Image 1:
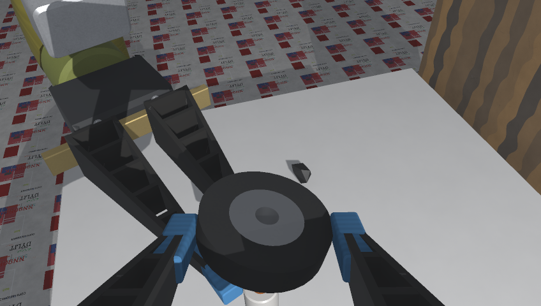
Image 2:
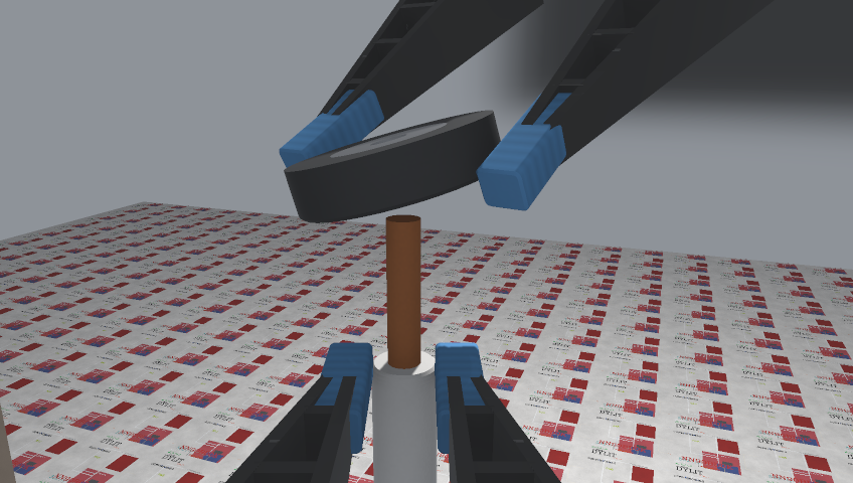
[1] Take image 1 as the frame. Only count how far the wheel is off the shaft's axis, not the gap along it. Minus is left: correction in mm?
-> -1 mm
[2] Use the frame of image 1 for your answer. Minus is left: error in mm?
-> 1 mm
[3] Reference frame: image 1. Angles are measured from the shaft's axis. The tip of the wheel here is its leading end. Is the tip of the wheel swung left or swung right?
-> It's swung left.
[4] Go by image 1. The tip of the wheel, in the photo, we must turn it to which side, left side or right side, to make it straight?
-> right
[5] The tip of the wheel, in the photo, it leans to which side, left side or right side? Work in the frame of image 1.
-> left
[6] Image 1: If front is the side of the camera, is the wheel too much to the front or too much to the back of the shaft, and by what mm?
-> Too much to the front, 2 mm.
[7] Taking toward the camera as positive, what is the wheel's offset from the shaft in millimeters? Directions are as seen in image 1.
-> 2 mm
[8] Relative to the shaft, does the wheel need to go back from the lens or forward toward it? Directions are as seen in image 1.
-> Back from the lens, 2 mm.
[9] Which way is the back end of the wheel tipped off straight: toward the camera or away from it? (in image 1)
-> The back end is tipped away from the camera.
